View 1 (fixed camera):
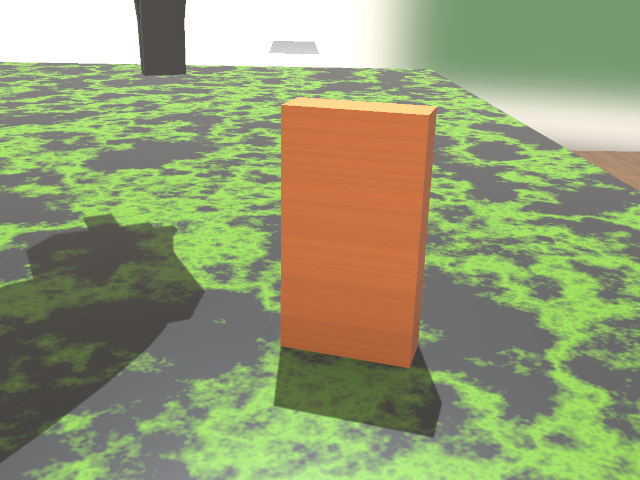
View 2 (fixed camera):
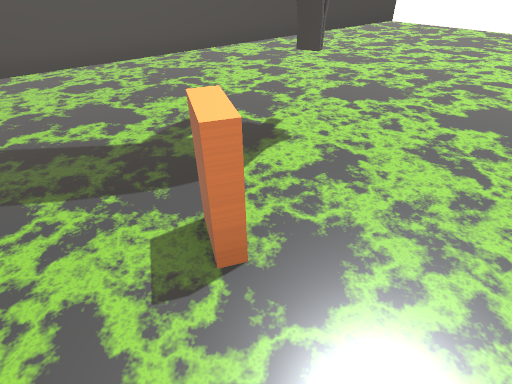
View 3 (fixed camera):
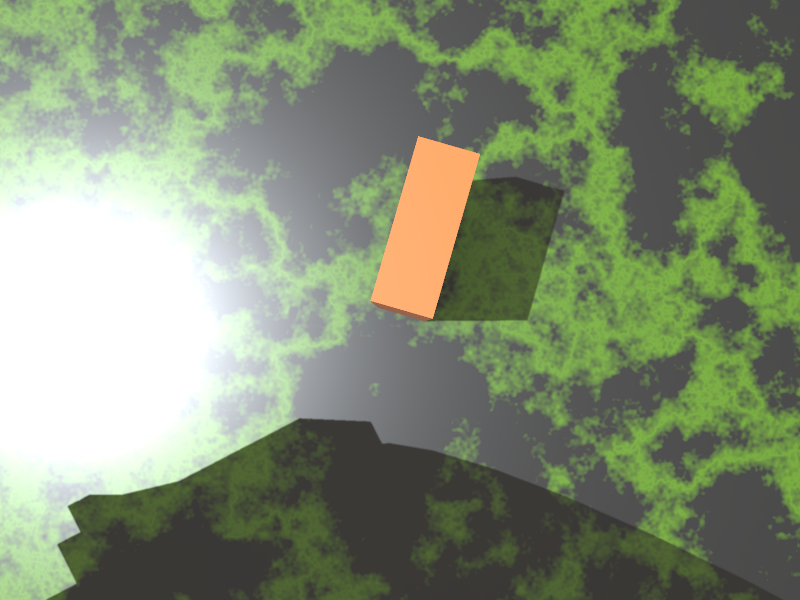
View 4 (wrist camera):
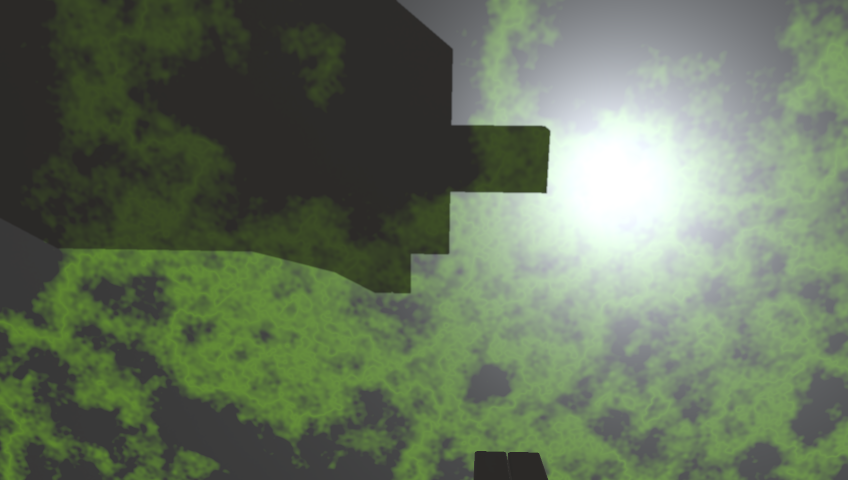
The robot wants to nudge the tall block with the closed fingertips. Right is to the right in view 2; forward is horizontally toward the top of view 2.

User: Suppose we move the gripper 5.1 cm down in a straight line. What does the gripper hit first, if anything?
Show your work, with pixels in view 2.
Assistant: Path of the gripper's tip: [309, 49] to [305, 102]
Height above the table: 8.3 cm to 3.2 cm
Nothing is in the way.
Answer: Nothing
